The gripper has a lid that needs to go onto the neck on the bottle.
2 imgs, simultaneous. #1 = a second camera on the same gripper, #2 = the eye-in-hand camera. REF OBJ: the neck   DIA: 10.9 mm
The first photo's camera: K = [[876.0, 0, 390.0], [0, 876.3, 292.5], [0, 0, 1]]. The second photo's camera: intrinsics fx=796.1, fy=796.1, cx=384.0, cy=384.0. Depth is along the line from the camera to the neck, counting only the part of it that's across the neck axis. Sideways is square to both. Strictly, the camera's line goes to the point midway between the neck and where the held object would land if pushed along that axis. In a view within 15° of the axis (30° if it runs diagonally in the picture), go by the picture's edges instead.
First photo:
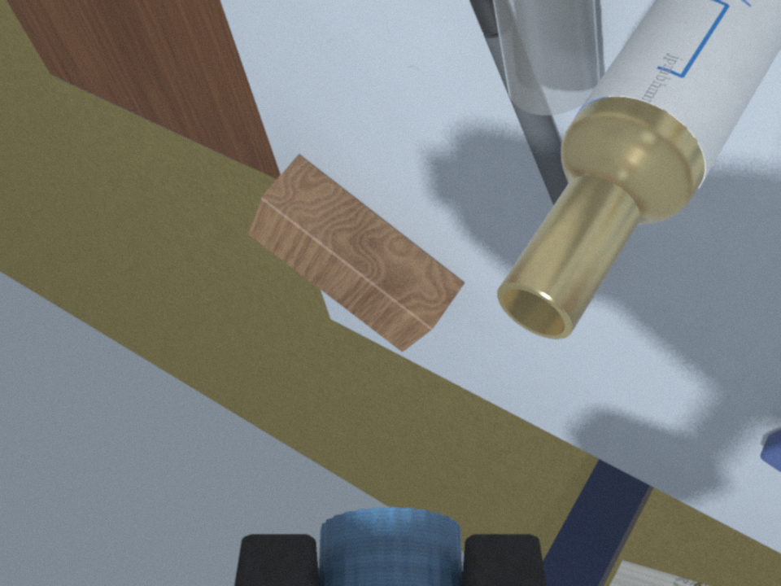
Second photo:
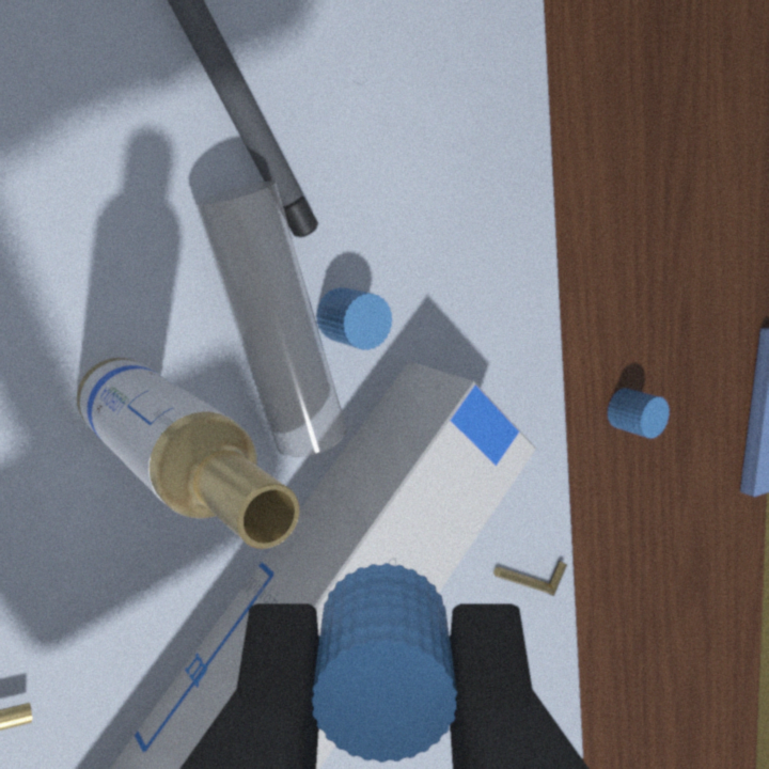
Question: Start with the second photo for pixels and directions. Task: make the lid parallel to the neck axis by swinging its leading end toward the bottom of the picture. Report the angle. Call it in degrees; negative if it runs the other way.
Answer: 26.2

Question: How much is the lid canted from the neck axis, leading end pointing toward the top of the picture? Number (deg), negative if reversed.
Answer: 26.2

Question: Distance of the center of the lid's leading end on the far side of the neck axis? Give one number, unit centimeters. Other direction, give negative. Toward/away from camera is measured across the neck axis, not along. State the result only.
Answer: 0.13

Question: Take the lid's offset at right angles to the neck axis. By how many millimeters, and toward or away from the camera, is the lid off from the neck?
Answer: 1.3 mm away from the camera.

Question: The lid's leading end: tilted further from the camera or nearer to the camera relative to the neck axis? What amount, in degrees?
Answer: 21.1 degrees further

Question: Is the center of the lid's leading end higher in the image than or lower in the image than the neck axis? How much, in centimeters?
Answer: 0.10 cm lower

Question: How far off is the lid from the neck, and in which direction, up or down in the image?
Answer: 1.0 mm down
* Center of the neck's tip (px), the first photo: (533, 312)
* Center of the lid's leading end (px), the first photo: (390, 529)
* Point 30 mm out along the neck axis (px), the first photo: (407, 509)
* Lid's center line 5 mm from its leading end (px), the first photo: (390, 575)
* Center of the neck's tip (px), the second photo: (269, 516)
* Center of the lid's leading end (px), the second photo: (384, 617)
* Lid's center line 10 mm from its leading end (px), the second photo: (384, 669)
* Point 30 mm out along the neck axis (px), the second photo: (369, 595)
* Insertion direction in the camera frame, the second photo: [-0.54, -0.20, 0.81]
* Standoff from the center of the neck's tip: 3.33 cm
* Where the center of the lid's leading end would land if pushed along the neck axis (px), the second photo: (270, 525)
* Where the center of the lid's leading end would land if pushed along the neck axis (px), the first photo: (533, 306)

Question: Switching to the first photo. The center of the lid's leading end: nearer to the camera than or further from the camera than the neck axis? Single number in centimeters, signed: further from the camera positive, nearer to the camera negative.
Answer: -0.15
